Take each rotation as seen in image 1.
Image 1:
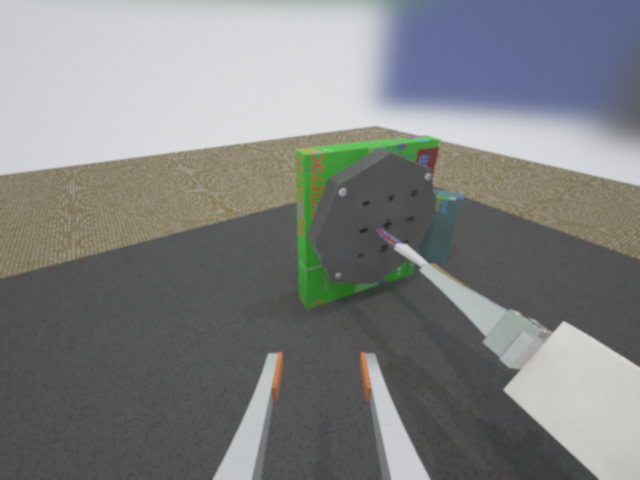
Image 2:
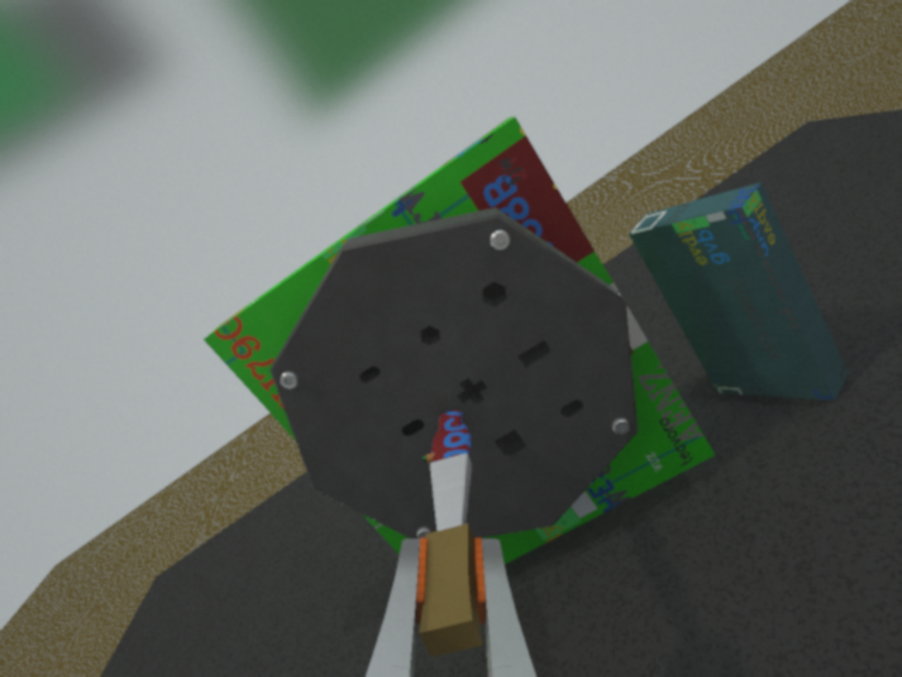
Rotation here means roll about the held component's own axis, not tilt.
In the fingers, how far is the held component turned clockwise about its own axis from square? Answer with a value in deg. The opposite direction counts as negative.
-18.1
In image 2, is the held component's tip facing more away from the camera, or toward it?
away
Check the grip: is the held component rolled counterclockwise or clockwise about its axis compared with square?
counterclockwise
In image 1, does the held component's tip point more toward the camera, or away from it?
away
